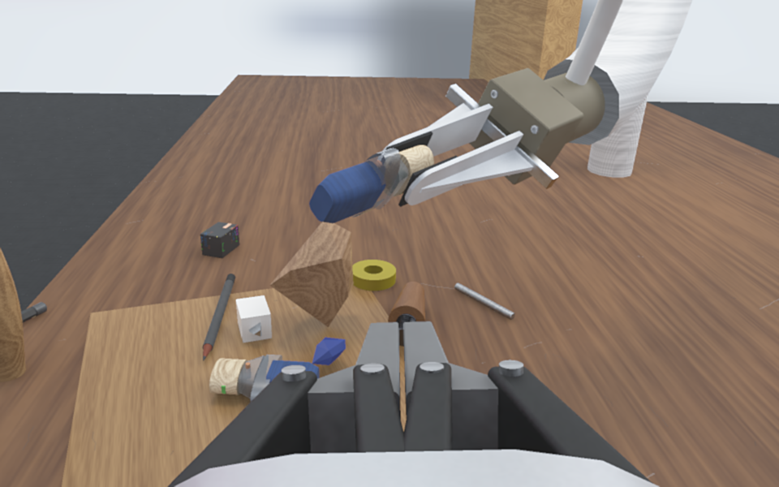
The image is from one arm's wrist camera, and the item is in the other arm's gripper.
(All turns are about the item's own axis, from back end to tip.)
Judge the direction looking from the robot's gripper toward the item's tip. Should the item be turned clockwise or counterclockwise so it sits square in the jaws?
Clockwise
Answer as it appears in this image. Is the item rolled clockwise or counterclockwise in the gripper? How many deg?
Clockwise, 8 deg
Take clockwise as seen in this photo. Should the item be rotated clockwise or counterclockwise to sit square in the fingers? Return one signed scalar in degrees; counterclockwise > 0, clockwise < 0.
8
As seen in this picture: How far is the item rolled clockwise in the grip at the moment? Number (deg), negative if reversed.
8
